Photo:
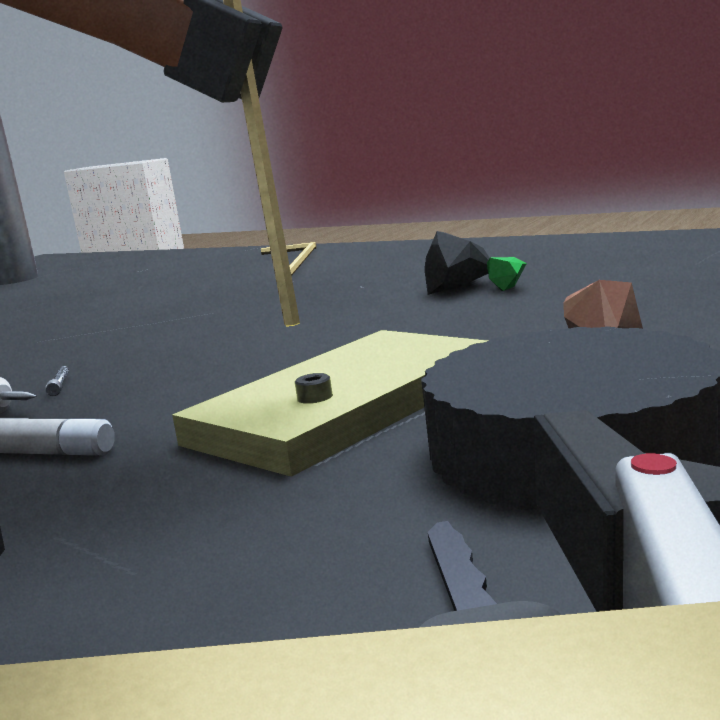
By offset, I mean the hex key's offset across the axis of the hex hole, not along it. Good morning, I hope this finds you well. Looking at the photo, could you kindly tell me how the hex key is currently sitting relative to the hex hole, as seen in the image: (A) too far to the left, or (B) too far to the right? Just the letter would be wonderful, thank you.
A

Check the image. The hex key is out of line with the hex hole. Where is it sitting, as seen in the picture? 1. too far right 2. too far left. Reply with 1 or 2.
2

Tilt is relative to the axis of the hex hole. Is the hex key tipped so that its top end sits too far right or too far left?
left

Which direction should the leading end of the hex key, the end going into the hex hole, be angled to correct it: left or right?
left

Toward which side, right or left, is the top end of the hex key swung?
left

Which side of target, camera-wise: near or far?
Far.

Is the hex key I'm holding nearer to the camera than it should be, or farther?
It's farther than it should be.
